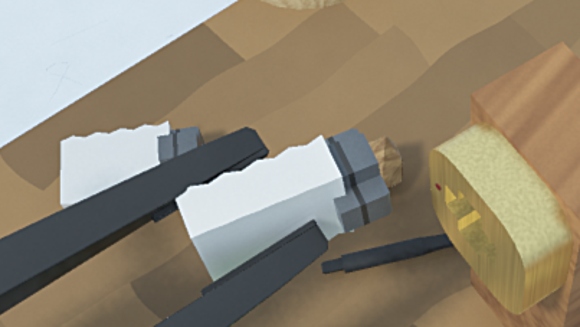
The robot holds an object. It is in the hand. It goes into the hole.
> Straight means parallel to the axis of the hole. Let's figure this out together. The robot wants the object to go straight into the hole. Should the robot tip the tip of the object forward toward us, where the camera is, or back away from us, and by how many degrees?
Back away from us, 5 degrees.

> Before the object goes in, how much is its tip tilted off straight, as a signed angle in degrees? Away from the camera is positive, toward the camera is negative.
-5°

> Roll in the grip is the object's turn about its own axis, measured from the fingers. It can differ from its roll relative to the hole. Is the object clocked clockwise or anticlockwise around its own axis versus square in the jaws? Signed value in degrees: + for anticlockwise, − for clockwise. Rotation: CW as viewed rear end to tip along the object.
26

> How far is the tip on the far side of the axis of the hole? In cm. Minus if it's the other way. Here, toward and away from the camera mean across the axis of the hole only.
0.15

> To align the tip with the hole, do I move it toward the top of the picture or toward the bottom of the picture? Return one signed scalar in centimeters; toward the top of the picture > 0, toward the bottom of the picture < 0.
-2.31

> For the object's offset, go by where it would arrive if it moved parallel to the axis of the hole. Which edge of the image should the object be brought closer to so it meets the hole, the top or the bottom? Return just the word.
bottom

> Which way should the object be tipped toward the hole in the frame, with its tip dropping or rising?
rising

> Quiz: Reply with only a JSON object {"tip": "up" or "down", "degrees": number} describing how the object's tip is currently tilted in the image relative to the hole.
{"tip": "down", "degrees": 8}

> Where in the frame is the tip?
[374, 169]

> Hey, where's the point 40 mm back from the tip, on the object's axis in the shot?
[213, 235]

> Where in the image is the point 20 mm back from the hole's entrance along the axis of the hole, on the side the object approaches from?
[400, 268]

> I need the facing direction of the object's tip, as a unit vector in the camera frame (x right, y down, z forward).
[0.89, -0.38, 0.24]

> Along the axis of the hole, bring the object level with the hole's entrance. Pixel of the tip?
[419, 144]

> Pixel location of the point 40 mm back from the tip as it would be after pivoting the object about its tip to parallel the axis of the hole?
[224, 256]

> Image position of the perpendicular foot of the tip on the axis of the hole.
[426, 252]
